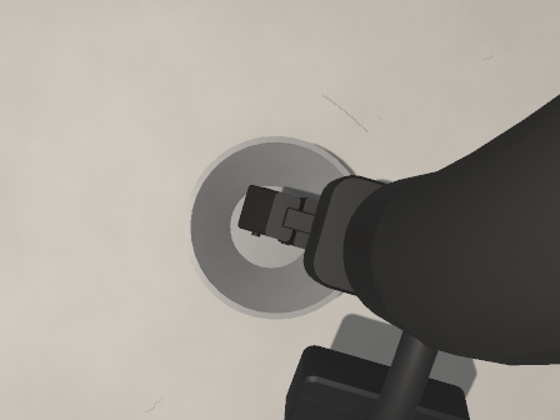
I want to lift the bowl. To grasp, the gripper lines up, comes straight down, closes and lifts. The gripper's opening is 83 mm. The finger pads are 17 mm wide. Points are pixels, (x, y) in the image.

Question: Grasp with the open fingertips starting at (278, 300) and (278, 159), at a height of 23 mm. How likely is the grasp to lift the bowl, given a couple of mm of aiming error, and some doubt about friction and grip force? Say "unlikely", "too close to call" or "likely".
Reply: unlikely
